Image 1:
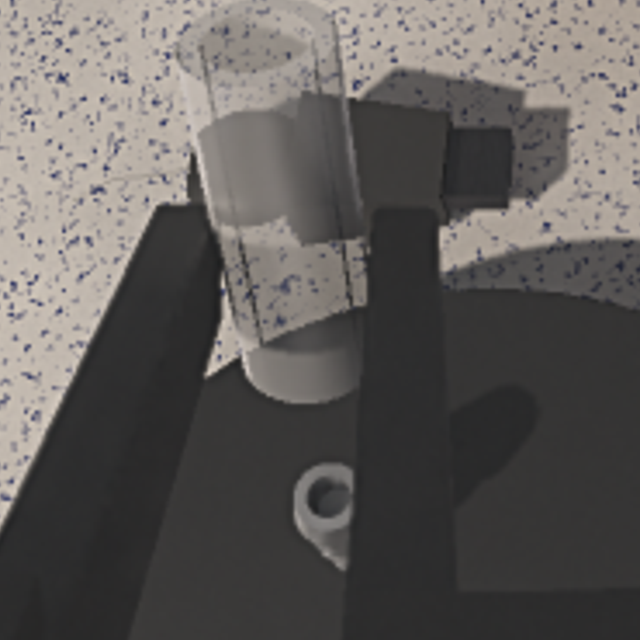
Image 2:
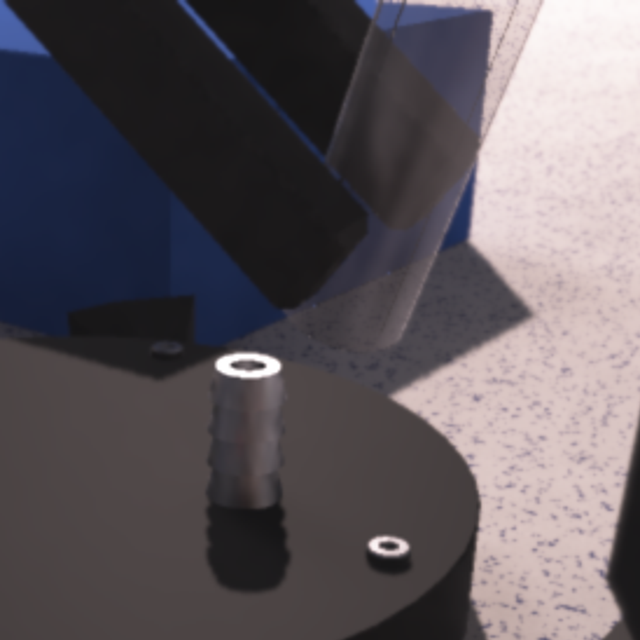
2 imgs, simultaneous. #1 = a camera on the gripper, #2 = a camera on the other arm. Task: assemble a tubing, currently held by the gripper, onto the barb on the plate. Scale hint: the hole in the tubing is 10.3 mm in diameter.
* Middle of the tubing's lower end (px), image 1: (312, 354)
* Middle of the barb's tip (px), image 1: (328, 496)
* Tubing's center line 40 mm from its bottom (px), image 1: (256, 42)
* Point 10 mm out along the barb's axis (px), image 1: (304, 470)
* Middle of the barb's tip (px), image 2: (248, 365)
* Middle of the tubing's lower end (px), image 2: (340, 312)
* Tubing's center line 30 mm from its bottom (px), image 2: (433, 70)
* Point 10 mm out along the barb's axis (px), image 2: (250, 285)
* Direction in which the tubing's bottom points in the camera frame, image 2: [-0.22, 0.68, 0.70]
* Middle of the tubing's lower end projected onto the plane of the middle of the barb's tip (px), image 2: (336, 390)
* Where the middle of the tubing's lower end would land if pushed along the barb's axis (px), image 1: (333, 385)
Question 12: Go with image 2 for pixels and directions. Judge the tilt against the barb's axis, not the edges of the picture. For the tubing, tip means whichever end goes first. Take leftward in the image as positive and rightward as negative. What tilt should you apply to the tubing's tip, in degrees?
-14°
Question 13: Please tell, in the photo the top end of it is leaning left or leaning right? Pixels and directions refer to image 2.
right
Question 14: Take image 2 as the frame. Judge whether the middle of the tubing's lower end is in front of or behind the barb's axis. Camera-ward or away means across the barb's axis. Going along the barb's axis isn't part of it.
In front
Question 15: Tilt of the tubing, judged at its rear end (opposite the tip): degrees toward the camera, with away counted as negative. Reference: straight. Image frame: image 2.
17°
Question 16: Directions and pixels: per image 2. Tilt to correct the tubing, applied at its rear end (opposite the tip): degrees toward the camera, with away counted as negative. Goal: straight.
-17°
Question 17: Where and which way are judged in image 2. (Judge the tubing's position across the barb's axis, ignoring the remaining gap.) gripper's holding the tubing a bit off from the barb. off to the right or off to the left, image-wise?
to the right
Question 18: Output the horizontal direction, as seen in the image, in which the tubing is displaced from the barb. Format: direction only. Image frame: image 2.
right
